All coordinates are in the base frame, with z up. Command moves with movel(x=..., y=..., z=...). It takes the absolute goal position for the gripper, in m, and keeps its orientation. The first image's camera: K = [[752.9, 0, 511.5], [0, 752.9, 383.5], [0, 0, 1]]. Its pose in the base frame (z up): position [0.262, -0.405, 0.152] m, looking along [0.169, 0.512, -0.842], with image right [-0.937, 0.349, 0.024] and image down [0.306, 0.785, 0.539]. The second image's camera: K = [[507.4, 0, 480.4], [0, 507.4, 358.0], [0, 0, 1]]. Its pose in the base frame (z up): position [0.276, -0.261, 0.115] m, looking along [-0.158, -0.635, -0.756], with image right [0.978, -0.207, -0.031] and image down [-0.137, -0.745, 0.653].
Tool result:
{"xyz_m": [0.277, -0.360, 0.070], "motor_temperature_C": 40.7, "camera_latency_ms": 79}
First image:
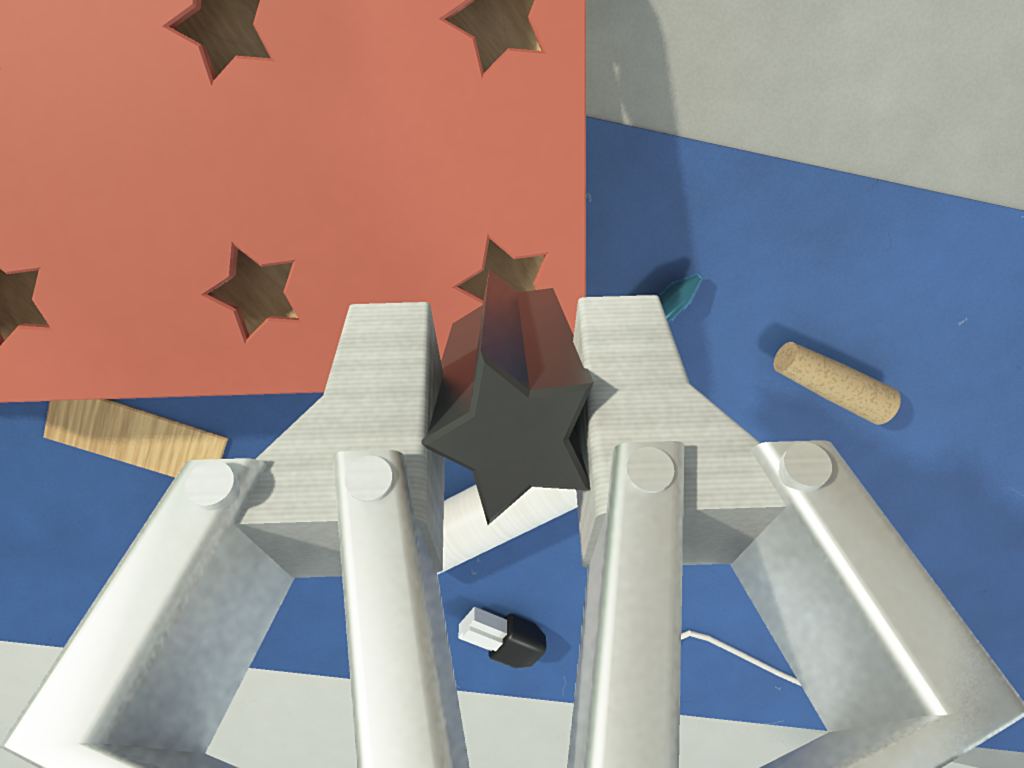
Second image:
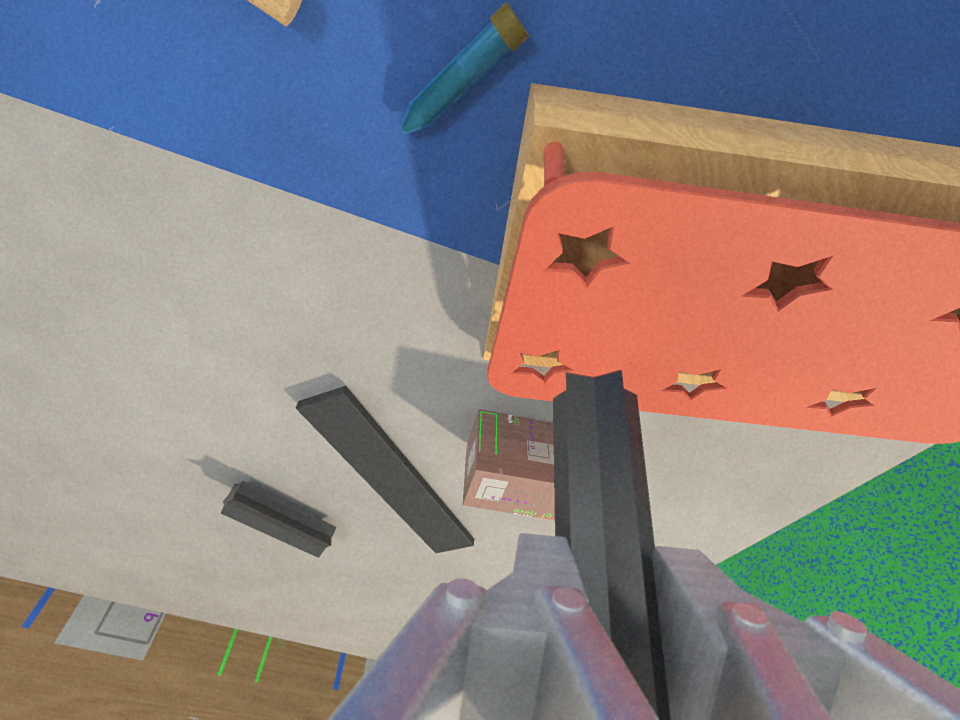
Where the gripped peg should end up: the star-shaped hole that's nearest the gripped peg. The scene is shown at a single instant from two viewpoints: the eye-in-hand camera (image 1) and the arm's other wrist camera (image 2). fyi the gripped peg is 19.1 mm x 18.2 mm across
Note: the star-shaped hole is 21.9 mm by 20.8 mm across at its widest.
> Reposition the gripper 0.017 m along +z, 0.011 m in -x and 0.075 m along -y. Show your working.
Now at [0.277, -0.360, 0.070]
Move by [-0.011, -0.075, 0.017]
x: 0.277 - 0.011 = 0.266
y: -0.360 - 0.075 = -0.435
z: 0.070 + 0.017 = 0.087
Final answer: movel(x=0.266, y=-0.435, z=0.087)
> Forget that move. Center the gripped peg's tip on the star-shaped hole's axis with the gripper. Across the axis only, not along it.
movel(x=0.277, y=-0.360, z=0.070)
